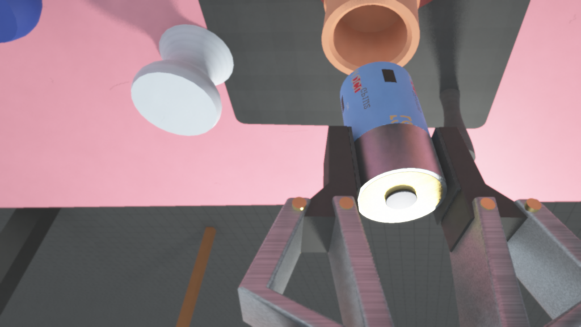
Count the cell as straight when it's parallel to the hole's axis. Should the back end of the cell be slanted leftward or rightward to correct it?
It should be slanted leftward.

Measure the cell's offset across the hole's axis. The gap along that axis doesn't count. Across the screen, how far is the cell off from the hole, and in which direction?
4 mm to the right

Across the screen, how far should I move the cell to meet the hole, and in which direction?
4 mm to the left

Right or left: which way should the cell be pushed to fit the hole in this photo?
It should be pushed to the left.

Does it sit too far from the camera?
Yes.

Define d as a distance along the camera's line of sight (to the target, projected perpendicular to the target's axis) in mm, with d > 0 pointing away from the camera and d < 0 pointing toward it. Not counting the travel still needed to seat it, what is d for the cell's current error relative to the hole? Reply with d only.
10

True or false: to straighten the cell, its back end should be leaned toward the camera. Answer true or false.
false

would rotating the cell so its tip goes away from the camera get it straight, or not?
no

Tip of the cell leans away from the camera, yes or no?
Yes
